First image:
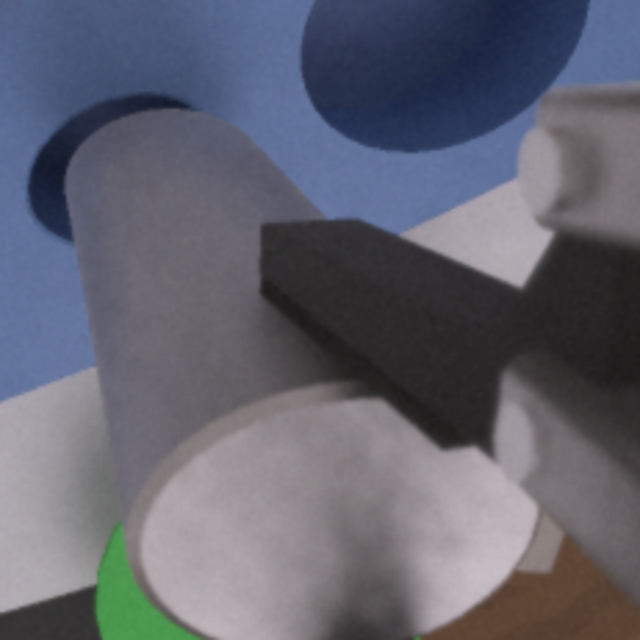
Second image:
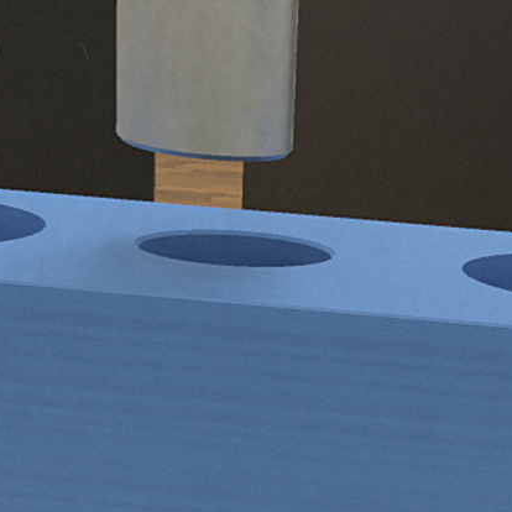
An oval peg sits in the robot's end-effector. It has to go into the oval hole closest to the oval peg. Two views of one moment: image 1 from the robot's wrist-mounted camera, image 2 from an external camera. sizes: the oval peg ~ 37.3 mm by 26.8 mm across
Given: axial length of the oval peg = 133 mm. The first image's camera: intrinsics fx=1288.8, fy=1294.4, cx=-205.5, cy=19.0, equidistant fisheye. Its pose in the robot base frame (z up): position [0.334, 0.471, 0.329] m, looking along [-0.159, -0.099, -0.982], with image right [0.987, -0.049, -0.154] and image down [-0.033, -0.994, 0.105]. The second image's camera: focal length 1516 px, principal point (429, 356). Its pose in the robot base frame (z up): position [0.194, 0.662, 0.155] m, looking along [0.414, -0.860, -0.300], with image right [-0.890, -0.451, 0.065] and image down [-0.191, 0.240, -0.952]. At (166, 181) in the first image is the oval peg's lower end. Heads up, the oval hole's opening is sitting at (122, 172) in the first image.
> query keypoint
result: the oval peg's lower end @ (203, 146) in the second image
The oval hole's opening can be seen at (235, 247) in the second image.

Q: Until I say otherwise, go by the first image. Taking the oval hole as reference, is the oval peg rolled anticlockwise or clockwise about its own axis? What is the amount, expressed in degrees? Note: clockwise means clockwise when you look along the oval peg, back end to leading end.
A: clockwise, 23°
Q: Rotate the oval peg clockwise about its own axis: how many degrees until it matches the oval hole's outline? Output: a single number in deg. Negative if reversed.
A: -23
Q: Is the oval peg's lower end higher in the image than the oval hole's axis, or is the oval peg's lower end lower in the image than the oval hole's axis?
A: higher
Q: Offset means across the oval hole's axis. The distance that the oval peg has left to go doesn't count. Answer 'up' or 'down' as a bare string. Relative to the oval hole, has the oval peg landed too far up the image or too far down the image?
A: up
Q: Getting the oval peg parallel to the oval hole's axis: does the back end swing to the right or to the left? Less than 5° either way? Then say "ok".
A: ok
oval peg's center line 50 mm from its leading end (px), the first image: (208, 259)
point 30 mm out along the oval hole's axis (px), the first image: (138, 210)
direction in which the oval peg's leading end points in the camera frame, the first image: [0.16, -0.10, 0.98]
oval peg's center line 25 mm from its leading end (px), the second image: (206, 15)
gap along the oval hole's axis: 19.8 mm
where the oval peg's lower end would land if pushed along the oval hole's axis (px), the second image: (201, 244)
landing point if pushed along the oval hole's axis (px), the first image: (154, 158)
